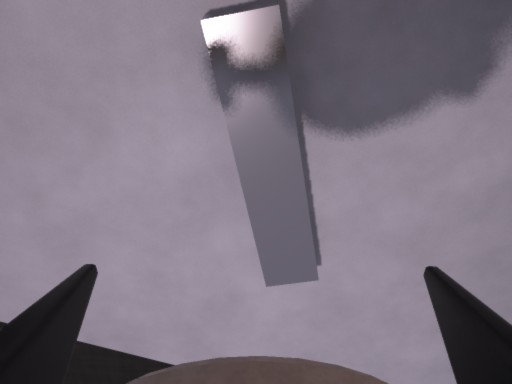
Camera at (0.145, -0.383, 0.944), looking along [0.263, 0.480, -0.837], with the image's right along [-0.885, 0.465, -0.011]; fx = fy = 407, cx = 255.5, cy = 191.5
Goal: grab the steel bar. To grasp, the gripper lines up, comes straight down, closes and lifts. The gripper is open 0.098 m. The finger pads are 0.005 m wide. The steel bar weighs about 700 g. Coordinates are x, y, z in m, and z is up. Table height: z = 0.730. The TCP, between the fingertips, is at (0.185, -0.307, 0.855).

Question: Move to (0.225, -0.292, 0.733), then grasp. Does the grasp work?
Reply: No.

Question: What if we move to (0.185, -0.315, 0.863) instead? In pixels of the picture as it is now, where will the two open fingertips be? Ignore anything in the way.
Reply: (66, 267) and (424, 269)

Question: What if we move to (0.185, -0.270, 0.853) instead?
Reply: (166, 333) and (450, 336)
